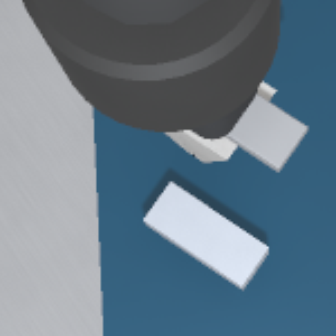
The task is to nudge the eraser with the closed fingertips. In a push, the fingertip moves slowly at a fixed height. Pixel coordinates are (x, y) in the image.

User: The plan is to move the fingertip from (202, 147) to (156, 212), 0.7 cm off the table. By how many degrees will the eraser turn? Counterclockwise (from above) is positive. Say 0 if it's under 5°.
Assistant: 32
